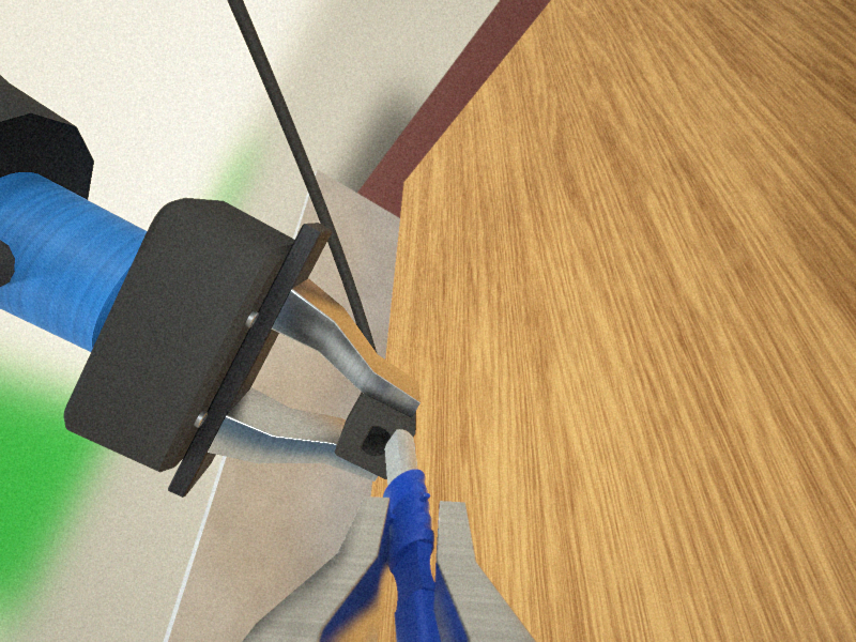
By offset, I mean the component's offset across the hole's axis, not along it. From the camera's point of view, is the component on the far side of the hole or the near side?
The near side
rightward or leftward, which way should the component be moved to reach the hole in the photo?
leftward
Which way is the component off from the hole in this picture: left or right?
right
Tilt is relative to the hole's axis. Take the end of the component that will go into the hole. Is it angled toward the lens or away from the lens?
Toward the lens
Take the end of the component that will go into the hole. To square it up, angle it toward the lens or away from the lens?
Away from the lens
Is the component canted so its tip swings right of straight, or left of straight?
Left
